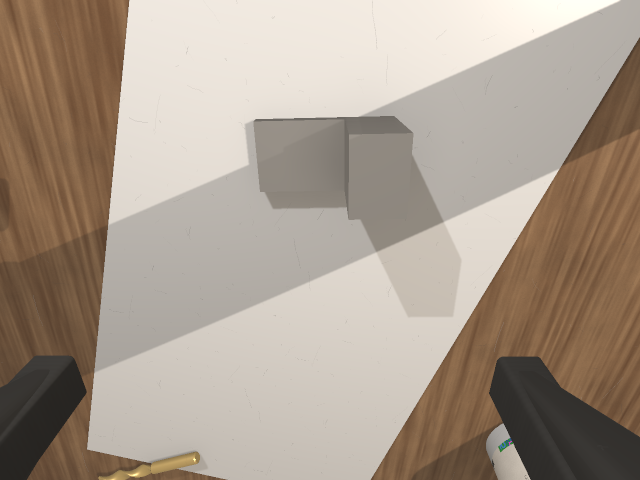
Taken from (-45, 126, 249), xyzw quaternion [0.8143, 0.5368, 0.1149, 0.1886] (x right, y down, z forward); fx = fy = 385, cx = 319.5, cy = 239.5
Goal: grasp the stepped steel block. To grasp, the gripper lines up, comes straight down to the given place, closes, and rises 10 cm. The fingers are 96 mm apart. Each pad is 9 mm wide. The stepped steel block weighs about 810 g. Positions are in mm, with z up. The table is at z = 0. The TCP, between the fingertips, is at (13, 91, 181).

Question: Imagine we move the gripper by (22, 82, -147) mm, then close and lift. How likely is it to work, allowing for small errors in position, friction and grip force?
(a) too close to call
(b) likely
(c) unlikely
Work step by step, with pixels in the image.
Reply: Open fingertips: (372, 165) and (544, 164)
Their height above the table: 34 mm
Way in: a finger hits the stepped steel block at (376, 187).
Answer: c

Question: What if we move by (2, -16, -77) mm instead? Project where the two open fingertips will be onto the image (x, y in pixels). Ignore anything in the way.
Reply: (158, 253) and (384, 253)

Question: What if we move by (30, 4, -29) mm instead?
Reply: (200, 367) and (491, 368)

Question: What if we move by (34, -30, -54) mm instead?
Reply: (151, 355) and (385, 355)

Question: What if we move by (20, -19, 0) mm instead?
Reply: (71, 447) and (434, 450)

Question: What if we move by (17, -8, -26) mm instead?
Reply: (142, 358) and (447, 359)

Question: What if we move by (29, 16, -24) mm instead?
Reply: (225, 368) and (535, 368)
